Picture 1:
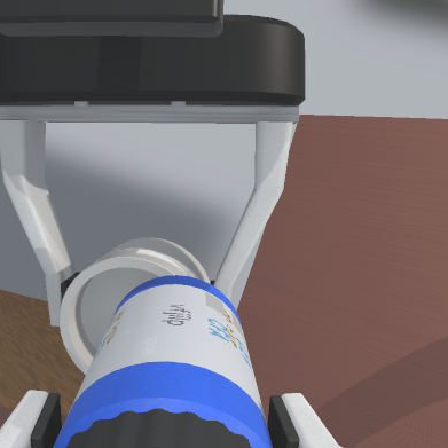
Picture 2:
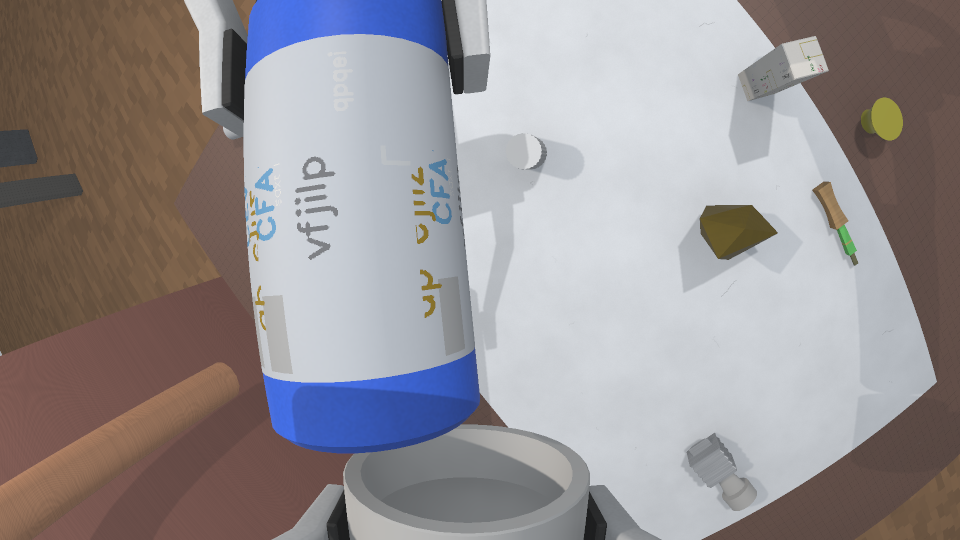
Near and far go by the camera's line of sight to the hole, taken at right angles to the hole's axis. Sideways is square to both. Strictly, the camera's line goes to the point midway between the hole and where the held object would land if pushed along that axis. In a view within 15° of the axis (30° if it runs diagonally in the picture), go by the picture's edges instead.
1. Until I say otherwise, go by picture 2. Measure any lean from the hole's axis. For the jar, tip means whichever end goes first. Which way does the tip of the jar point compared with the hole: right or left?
Right
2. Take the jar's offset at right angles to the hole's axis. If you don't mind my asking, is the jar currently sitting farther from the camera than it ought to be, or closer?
closer
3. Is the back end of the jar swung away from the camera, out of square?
Yes
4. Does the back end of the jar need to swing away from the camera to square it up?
No
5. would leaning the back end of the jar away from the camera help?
no
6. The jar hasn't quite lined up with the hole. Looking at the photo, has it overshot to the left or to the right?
It has overshot to the left.
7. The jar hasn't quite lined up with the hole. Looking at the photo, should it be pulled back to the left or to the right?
It should be pulled back to the right.
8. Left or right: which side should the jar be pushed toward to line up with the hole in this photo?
right
